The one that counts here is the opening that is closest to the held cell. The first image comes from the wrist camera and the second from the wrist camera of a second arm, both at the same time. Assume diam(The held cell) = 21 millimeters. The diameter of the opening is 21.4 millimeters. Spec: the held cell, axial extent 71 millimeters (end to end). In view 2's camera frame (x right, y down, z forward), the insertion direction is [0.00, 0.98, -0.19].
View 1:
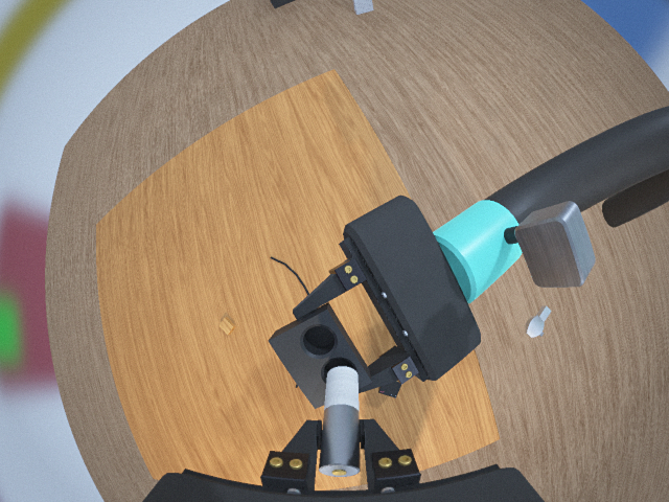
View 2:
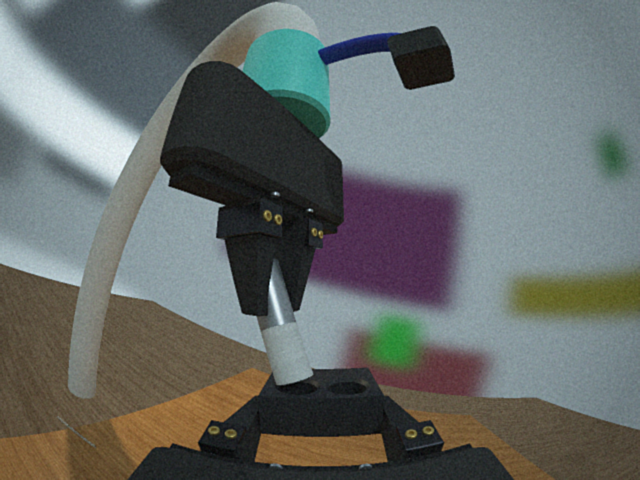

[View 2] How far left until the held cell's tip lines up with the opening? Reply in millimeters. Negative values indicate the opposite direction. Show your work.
Leading end at (295, 380), opening at (297, 385)
Gap along the axis ≈ 4.3 mm
Pushed straight in, it lands at (295, 387)
Its miss has a component of 2.4 px left
Scale that way ≈ 1.82 px/mm
Offset = 2.4 / 1.82 = 1.3 mm
Answer: -1.3
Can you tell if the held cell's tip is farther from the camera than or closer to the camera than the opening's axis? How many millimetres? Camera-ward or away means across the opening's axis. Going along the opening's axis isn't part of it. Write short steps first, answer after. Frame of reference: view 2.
View 2: leading end at (295, 380), opening at (297, 385)
View 1: leading end at (342, 376), opening at (339, 373)
Let g be the gap along the axis, d the offset away from view 2's camera, and s the offset to the right in view 2
s ≈ -1.3 mm
In view 2 it looks 3.2 mm out along the axis: 0.92 g + 0.39 d = 3.2
In view 1 it looks 2.4 mm across the axis (right is positive): -0.82 d - 0.58 s = 2.4
Solving: g = 4.3 mm, d = -2.0 mm
Answer: closer, 2.0 mm
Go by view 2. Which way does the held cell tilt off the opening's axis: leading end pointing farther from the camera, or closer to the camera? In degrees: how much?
closer, 15°
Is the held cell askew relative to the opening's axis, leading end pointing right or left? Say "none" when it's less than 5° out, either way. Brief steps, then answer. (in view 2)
Leading end at (295, 380)
50 mm back along its center line: (269, 296)
If it were straight, that would be at (294, 291)
The difference has a component of 25.7 px left
At about 1.8 px/mm, that's 25.7 / 1.8 = 14.3 mm
Its rear end leans asin(14.3 / 50) = 17° that way, so its leading end points right
Answer: right
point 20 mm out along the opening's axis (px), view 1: (339, 387)
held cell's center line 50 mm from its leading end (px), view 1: (340, 440)
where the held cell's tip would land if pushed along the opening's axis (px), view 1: (342, 373)
